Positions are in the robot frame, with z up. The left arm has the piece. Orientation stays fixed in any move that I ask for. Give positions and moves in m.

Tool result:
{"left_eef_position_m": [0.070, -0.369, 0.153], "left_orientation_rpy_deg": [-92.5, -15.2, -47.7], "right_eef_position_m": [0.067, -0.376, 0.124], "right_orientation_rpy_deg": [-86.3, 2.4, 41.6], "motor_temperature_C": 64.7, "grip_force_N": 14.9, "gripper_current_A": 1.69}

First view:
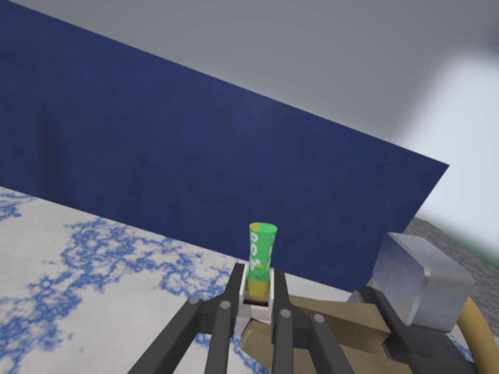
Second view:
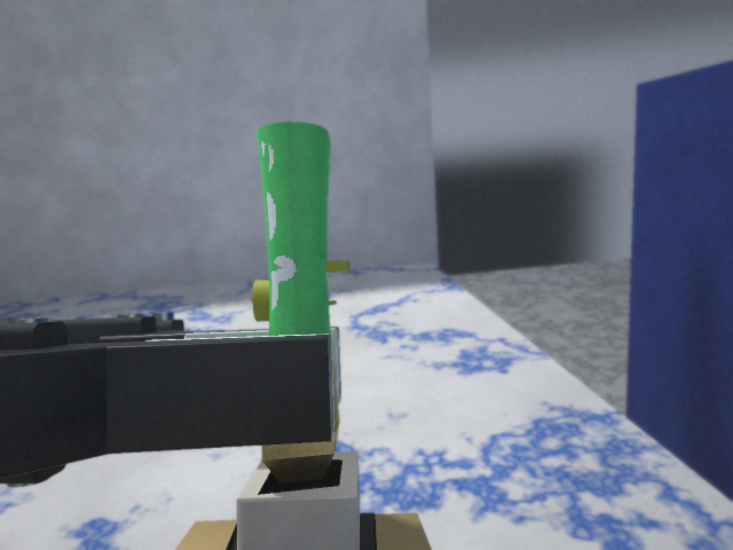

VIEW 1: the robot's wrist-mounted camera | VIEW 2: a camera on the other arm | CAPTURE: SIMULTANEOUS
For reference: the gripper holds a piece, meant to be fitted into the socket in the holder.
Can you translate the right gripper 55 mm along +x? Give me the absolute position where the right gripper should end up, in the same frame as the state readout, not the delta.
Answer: [0.122, -0.376, 0.124]
